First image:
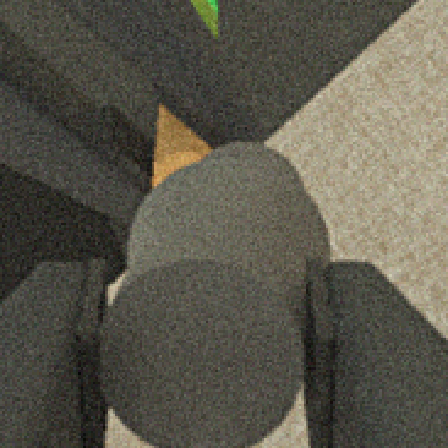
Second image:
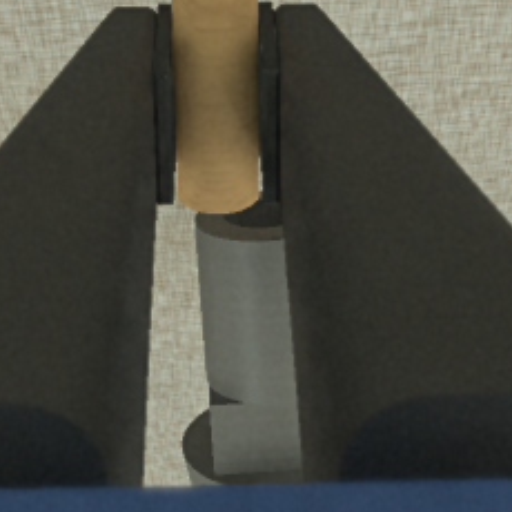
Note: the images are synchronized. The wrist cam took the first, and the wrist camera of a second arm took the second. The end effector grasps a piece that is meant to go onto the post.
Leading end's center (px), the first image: [245, 201]
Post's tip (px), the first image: [185, 182]
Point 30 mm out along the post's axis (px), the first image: [183, 261]
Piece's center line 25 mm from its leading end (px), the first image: [233, 242]
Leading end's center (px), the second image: [264, 213]
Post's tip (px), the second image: [218, 192]
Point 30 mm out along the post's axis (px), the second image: [221, 389]
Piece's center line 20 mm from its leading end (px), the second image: [274, 352]
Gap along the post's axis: 0.71 cm
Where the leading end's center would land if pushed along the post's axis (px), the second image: [264, 165]
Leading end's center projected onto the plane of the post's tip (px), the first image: [243, 184]

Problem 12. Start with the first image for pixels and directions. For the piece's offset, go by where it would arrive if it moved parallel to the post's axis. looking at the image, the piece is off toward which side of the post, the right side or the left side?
the right side

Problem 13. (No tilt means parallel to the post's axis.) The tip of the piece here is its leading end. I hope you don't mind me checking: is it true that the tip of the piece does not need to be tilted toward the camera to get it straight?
No

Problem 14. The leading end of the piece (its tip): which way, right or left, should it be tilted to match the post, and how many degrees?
Left, 5°

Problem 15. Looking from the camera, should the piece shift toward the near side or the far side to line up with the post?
Near side

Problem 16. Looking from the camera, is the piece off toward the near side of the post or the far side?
Far side
